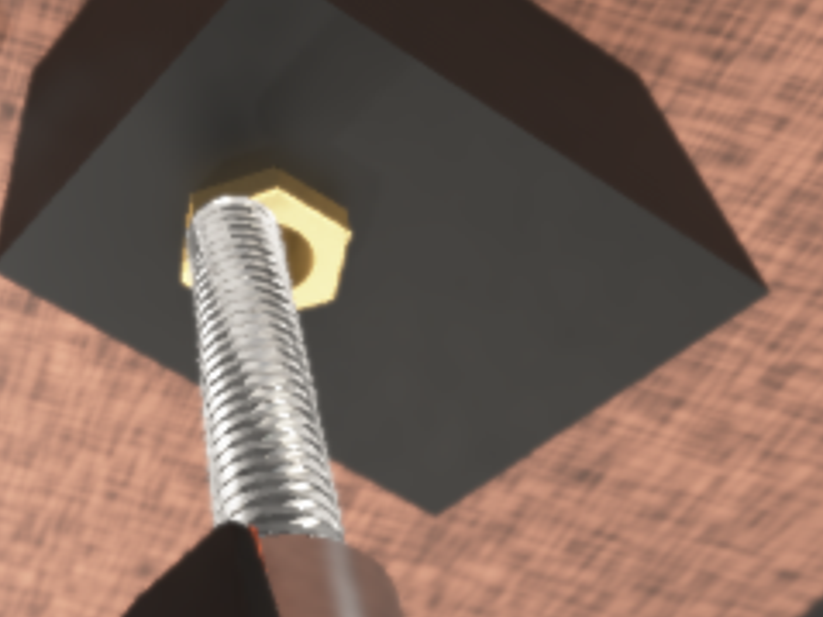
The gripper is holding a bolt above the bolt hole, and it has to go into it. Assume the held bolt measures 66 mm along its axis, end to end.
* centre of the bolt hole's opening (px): [264, 259]
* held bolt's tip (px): [232, 231]
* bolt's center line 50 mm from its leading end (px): [284, 571]
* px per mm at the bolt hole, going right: 7.6
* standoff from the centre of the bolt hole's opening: 4.1 mm
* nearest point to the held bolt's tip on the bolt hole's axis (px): [266, 281]
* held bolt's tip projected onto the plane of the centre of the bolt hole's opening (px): [231, 210]
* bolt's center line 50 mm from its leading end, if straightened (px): [251, 592]

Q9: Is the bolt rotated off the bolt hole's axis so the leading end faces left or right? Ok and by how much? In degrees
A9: left, 4 degrees

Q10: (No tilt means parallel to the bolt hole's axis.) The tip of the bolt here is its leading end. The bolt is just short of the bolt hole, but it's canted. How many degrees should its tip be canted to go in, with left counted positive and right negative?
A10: -4°

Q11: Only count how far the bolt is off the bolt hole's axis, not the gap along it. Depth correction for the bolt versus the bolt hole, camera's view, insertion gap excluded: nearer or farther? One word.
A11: farther

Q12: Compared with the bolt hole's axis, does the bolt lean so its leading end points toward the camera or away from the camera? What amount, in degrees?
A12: away, 3 degrees

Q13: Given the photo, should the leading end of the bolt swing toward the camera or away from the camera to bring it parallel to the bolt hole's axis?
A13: toward
